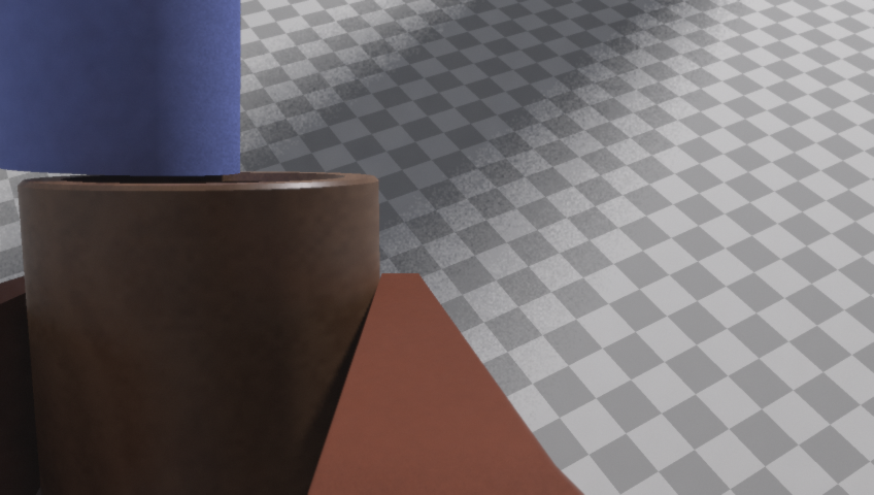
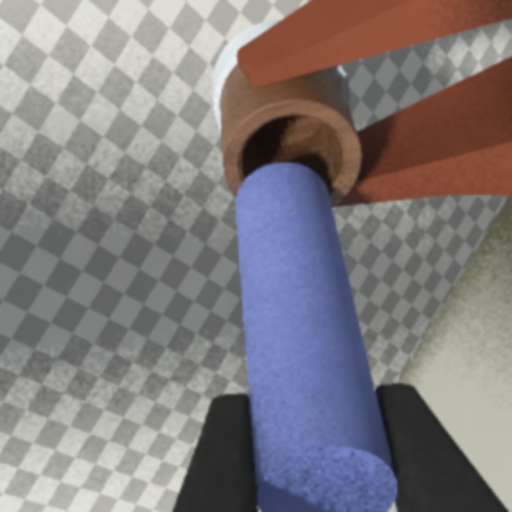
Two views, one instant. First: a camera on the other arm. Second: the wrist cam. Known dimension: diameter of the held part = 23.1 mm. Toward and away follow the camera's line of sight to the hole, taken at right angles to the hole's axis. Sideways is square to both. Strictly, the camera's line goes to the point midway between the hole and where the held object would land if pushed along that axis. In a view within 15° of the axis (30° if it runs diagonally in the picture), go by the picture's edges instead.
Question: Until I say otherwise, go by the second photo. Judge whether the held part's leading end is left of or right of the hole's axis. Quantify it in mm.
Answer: 4.0 mm left
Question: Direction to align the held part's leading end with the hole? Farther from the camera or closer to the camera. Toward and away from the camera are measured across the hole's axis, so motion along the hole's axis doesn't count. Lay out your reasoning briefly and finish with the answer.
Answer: The second photo: tip at (282, 204), hole at (292, 163)
The first photo: tip at (126, 169), hole at (210, 177)
Let g be the gap along the axis, d the offset away from the second photo's camera, and s the offset to the right in the second photo
s ≈ -4.0 mm
In the second photo it looks 9.2 mm out along the axis: 0.52 g + 0.85 d + 0.02 s = 9.2
In the first photo it looks 0.9 mm out along the axis: 1.0 g + 0.01 d - 0.04 s = 0.9
Solving: g = 0.6 mm, d = 10.5 mm
Final answer: closer
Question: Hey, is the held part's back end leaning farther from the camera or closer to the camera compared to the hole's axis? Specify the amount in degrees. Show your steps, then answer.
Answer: If it were straight, the held part would be seen about 34° from end-on
It's seen about 32° from end-on
Its back end leans 34 - 32 = 2° closer to the camera, so its tip points farther from the camera
Final answer: 2 deg closer
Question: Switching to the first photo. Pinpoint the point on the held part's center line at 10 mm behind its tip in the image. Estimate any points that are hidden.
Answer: (124, 71)
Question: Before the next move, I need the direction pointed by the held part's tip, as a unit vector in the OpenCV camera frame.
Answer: [-0.04, 0.99, 0.14]
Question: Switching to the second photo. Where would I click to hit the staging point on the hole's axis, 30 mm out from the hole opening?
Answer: (305, 236)
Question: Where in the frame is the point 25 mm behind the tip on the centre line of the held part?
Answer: (291, 262)
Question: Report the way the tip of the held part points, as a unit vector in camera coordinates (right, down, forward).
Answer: [-0.05, -0.61, 0.79]
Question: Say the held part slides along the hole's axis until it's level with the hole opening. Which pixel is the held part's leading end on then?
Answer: (282, 202)
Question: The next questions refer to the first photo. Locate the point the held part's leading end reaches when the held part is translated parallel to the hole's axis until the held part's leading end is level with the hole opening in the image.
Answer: (126, 175)
